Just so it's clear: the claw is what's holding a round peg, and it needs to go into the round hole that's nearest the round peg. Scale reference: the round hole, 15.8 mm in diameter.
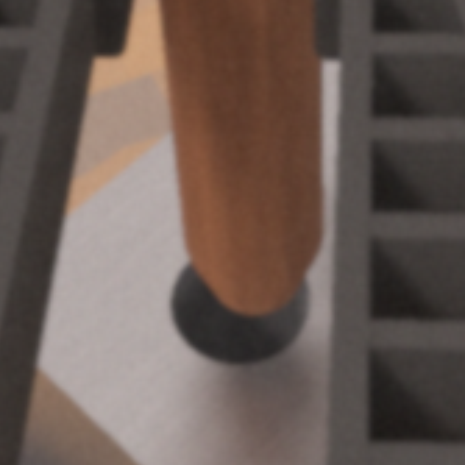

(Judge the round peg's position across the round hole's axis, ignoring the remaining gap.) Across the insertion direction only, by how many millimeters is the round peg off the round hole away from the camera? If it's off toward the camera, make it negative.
-2.0 mm
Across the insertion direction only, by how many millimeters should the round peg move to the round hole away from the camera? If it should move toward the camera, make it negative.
+2.0 mm
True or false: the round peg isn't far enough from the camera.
True
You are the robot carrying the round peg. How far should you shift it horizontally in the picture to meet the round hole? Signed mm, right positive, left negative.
-1.9 mm
